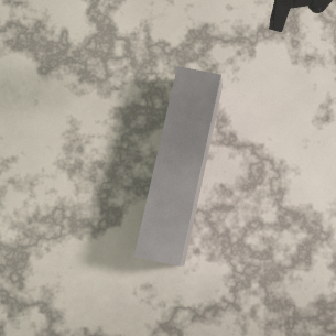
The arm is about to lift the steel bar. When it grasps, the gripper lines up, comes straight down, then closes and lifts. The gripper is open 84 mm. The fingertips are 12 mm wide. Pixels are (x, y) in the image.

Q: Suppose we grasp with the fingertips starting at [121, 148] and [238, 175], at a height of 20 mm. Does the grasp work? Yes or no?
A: Yes
